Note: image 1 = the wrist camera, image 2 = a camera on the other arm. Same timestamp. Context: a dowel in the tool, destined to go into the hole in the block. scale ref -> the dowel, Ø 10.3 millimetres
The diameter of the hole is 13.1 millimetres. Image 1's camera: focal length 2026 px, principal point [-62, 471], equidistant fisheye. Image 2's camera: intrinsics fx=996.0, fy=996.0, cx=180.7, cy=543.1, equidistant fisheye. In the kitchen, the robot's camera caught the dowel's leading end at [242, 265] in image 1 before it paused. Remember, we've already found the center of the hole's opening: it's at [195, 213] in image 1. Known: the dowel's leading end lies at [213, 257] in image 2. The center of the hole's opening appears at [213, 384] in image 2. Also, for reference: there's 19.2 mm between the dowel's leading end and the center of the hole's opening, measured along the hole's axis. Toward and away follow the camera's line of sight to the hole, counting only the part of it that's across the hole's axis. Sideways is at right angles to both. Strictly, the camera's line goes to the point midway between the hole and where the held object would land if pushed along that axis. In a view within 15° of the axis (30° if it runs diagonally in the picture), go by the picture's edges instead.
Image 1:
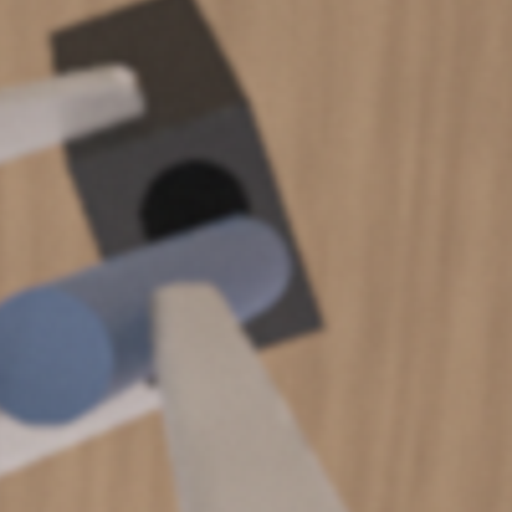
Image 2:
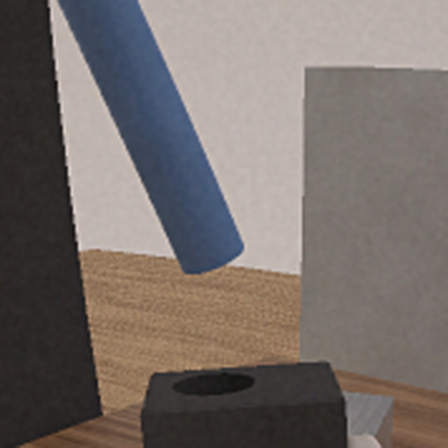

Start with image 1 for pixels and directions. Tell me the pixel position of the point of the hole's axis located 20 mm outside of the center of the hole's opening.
[212, 266]

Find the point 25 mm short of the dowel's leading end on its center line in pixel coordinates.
[191, 289]

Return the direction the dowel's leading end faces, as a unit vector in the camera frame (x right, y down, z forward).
[0.33, -0.19, 0.92]

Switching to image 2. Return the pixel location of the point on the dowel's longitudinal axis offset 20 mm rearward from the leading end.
[161, 141]

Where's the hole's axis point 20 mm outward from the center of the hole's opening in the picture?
[203, 256]

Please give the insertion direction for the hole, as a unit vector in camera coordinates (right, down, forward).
[0.09, 0.91, 0.41]

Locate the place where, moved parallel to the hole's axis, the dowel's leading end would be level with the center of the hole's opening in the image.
[222, 378]

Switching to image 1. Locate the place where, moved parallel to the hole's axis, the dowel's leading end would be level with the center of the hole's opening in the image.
[223, 215]

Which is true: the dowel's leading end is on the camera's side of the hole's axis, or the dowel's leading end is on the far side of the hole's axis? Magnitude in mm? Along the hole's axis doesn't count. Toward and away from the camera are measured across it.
1 mm to the far side

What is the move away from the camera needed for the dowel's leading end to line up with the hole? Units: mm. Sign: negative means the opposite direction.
-1

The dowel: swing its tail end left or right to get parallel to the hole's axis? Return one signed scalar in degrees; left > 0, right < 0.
-12

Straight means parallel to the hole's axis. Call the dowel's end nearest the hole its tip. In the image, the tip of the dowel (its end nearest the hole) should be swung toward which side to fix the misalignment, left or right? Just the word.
left

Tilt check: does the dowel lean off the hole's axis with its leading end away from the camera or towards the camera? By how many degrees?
18 degrees away

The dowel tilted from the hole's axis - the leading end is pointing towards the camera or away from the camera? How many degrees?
18 degrees away

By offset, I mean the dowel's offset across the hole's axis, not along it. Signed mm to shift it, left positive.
3 mm

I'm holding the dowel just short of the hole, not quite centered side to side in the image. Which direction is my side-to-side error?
Rightward.

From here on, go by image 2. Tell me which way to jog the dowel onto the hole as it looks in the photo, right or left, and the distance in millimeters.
Left, 1 millimeter
